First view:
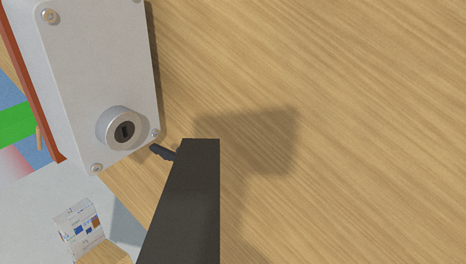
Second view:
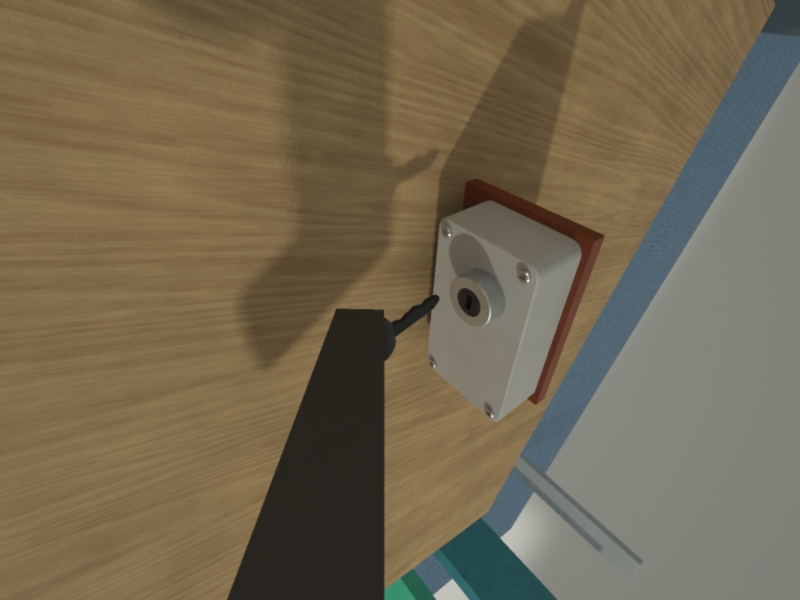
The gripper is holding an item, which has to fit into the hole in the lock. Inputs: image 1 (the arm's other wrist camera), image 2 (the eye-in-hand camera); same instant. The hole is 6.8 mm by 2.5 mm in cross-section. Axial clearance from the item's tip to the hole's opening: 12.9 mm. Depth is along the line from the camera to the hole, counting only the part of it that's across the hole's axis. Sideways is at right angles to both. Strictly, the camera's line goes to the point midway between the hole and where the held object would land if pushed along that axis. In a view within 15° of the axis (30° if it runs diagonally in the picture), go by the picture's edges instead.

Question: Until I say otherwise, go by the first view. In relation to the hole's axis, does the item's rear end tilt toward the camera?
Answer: Yes
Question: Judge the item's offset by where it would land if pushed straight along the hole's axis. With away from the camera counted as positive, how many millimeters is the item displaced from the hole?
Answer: 7.6 mm
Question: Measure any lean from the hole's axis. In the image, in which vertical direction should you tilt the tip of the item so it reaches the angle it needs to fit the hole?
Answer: Up
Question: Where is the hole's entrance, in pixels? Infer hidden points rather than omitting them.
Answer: (124, 131)
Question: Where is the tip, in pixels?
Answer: (150, 147)
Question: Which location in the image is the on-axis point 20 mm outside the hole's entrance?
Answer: (150, 149)
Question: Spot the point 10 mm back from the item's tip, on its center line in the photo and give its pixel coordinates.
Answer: (163, 153)
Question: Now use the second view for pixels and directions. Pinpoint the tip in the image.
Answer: (437, 297)
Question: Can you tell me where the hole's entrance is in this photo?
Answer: (468, 302)
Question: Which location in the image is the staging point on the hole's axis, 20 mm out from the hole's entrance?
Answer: (431, 323)
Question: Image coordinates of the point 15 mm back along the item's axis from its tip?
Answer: (407, 318)
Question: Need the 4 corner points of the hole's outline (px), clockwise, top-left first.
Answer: (467, 294), (472, 297), (470, 310), (465, 307)
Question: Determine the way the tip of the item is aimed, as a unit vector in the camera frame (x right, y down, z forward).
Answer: [0.75, -0.53, 0.39]
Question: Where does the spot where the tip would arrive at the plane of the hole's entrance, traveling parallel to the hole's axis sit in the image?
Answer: (461, 284)
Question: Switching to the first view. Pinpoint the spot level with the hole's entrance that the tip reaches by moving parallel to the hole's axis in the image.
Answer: (134, 136)
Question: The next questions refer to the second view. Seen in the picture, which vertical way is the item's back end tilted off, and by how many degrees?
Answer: Down, 8°
